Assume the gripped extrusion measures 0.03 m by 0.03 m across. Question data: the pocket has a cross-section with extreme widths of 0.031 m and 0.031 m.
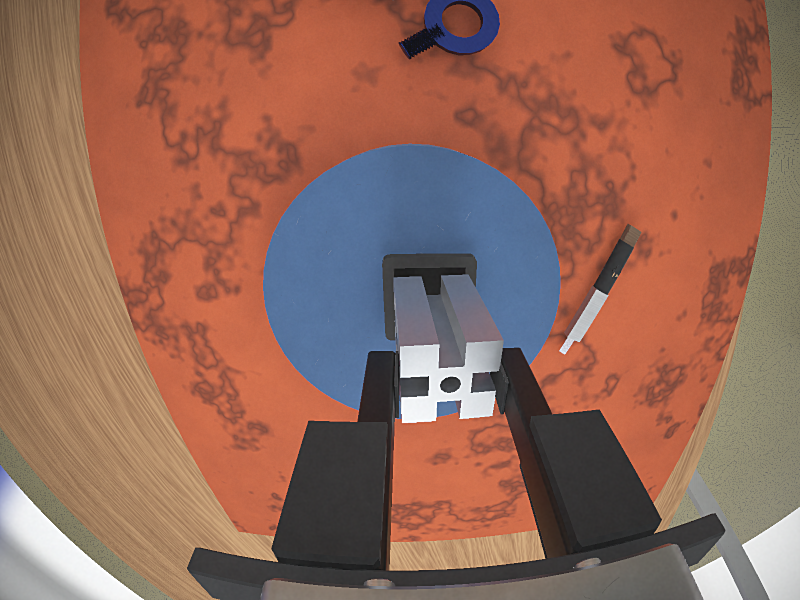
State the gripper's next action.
Tilt the gripped extrusion's rear end 3.5° left, pivoting on its leading end. Move the gripped extrusion 2 mm to the far side. Then push it straight in.
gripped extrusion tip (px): [430, 309]
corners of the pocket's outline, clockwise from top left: [393, 268], [465, 267], [462, 330], [395, 331]
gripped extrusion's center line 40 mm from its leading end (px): [445, 367]
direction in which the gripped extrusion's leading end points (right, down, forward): [-0.05, -0.44, 0.89]
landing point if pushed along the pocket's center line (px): [429, 296]
